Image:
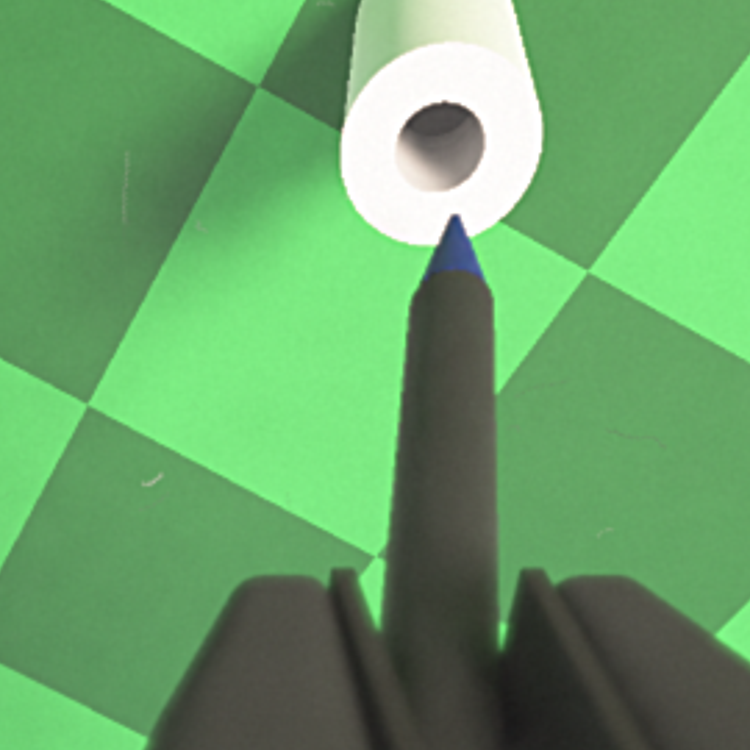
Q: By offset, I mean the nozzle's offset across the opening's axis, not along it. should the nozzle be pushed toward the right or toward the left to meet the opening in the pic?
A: toward the left
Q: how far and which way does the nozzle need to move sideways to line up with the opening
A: 1 mm left
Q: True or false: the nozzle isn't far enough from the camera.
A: False
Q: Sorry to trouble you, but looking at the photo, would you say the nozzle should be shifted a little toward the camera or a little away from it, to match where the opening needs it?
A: toward
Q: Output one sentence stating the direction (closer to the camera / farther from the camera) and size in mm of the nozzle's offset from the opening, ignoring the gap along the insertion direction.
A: The nozzle is 4 mm farther from the camera.
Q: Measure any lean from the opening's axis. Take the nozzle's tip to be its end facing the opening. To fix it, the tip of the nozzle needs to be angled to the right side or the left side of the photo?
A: It needs to be angled to the left side.
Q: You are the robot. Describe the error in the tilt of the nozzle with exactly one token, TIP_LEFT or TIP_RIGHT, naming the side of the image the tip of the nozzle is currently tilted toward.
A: TIP_RIGHT
